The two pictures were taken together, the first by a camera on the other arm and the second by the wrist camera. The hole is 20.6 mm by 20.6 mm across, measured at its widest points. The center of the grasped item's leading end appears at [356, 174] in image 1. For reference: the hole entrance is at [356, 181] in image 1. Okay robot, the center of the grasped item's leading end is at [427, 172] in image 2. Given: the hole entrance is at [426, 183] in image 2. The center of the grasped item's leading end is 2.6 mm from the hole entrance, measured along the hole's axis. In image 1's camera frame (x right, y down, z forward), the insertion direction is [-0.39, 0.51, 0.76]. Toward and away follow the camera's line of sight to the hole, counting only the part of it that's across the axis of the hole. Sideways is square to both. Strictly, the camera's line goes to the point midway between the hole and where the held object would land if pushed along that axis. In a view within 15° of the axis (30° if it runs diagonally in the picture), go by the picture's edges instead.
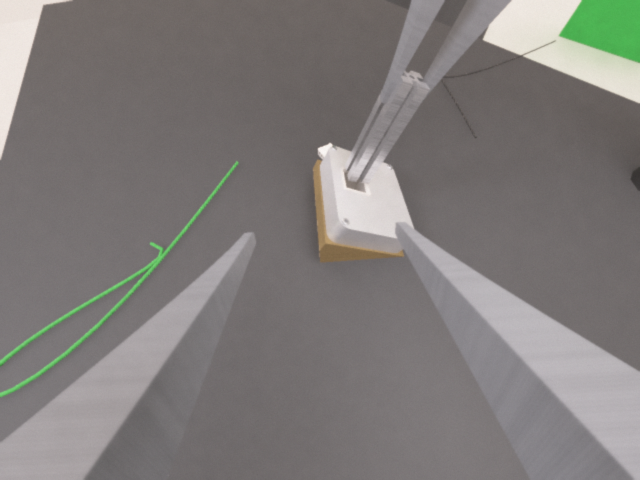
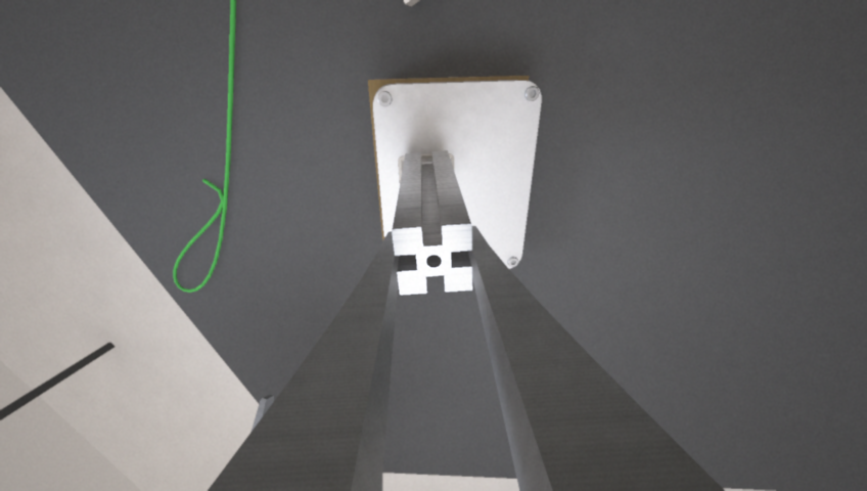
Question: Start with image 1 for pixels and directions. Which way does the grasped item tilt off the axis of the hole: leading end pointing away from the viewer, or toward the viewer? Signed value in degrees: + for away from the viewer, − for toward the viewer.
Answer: +4
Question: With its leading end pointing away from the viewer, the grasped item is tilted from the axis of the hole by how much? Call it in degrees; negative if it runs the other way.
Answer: +4
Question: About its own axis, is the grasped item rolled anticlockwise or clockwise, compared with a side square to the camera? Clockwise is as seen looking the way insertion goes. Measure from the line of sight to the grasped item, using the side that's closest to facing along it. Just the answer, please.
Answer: Anticlockwise
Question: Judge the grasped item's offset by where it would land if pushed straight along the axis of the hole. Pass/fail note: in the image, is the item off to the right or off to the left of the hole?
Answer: Off to the left
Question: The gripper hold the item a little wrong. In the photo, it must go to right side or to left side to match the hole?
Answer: Right side
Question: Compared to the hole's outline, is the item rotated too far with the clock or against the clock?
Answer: against
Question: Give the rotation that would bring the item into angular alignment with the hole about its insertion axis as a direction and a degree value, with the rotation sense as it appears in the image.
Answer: clockwise 3 deg
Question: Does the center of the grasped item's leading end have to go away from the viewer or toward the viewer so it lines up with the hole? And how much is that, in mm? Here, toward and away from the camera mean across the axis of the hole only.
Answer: Toward, 5.3 mm
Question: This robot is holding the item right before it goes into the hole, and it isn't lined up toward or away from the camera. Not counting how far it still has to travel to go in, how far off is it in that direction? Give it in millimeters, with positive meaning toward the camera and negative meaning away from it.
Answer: -5.3 mm
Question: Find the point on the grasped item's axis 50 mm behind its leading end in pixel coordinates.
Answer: [384, 125]
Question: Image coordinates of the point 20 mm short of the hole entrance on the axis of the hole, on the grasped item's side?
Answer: [368, 164]
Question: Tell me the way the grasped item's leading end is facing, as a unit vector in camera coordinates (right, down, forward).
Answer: [-0.29, 0.51, 0.81]
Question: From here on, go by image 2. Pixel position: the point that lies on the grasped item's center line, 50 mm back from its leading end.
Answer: [430, 212]
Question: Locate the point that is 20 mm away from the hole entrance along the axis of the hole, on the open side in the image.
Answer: [432, 196]
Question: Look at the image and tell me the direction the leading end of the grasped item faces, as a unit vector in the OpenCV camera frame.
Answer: [-0.01, -0.47, 0.88]
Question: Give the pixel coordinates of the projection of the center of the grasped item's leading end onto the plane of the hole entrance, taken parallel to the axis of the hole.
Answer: [427, 171]
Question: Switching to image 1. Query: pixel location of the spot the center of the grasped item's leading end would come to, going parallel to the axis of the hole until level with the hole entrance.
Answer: [355, 176]
